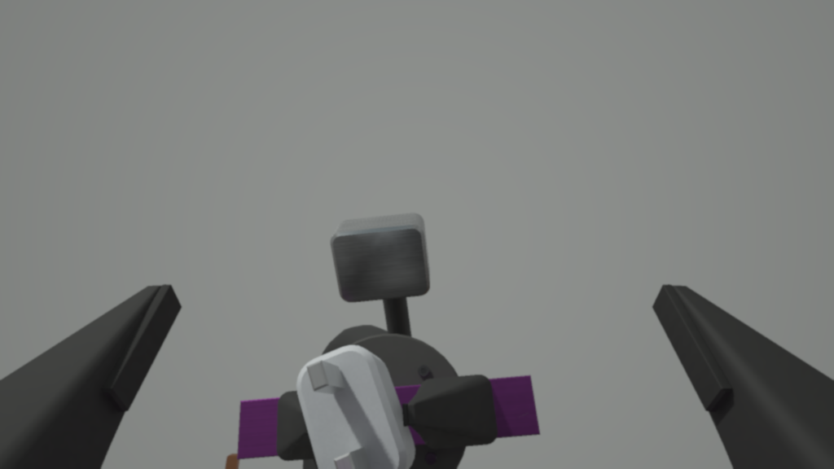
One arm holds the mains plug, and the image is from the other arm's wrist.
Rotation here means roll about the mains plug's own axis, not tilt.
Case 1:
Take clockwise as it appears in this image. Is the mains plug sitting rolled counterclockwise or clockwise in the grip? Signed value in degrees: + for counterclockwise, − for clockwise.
17
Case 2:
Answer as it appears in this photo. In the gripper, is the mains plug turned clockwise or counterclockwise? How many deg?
17° counterclockwise
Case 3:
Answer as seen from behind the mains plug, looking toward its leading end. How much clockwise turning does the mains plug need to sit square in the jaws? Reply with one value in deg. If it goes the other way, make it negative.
-17
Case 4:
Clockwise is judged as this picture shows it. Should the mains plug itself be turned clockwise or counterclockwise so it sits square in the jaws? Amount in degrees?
17° clockwise
